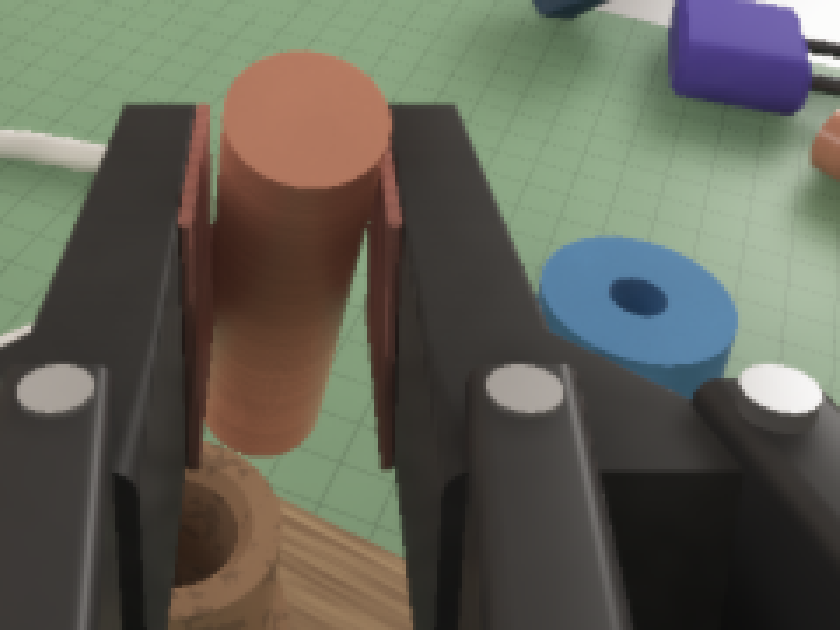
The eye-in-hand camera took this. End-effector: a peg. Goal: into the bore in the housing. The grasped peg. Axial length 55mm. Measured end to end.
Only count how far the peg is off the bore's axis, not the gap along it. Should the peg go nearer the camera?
Yes
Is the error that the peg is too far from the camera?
Yes
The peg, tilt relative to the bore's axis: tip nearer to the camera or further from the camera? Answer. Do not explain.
Further
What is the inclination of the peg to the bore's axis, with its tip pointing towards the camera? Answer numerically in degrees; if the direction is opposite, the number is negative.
-21
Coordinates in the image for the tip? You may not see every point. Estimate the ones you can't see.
[260, 397]
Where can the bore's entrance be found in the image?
[172, 520]
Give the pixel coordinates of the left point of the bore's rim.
[105, 517]
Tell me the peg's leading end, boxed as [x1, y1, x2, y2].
[200, 341, 321, 456]
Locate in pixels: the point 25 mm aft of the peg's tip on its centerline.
[278, 293]
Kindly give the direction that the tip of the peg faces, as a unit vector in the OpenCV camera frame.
[-0.09, 0.65, 0.76]
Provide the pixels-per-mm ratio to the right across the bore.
8.8
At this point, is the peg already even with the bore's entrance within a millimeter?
No
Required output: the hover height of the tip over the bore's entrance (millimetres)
11
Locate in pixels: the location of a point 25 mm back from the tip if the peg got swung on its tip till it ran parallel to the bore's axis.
[275, 224]
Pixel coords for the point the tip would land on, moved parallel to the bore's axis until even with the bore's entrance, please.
[255, 464]
